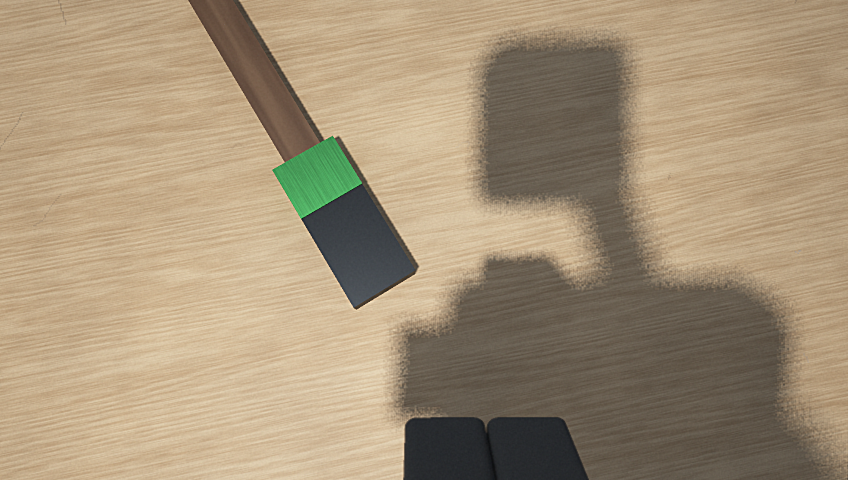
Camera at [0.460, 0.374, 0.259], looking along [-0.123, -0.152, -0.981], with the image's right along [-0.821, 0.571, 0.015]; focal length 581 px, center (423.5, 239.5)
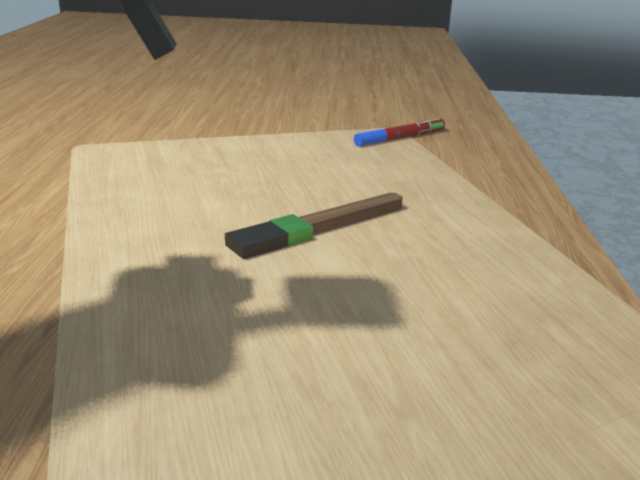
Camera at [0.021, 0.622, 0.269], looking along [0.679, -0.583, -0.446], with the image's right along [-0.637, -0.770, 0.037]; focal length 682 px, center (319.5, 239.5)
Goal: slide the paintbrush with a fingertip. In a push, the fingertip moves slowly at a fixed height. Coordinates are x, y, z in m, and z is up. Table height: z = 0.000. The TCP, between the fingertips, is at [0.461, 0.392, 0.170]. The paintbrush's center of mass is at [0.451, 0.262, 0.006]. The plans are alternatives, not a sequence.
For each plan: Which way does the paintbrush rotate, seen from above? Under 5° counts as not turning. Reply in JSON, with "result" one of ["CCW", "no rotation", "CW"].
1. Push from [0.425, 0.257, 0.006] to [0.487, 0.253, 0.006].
{"result": "CCW"}
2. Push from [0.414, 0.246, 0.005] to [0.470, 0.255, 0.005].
{"result": "CCW"}
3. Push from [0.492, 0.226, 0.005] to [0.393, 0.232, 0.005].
{"result": "CW"}
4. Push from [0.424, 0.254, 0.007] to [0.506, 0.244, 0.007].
{"result": "CCW"}
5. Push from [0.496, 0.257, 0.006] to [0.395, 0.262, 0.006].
{"result": "CW"}
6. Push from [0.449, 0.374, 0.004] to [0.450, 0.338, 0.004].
{"result": "no rotation"}
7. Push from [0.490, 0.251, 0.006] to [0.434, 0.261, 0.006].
{"result": "CW"}
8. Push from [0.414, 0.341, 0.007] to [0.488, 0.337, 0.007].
{"result": "CW"}
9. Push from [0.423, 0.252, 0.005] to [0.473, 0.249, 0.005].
{"result": "CCW"}
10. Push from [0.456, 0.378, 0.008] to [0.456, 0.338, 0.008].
{"result": "no rotation"}
